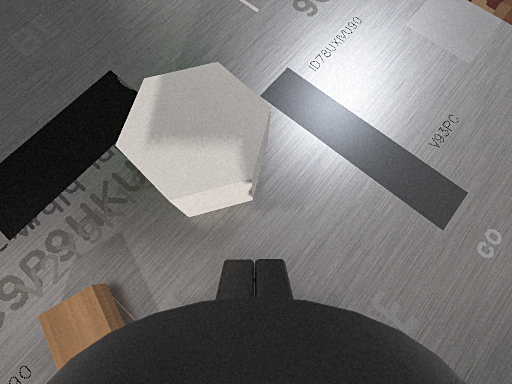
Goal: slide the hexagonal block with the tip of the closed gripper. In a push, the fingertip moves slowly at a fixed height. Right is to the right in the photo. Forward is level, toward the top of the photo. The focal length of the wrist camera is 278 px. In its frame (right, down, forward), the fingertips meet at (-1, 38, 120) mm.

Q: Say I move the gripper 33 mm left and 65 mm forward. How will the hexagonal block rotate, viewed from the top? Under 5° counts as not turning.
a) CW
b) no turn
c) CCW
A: a

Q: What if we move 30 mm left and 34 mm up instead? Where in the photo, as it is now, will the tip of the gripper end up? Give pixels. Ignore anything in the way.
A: (159, 282)
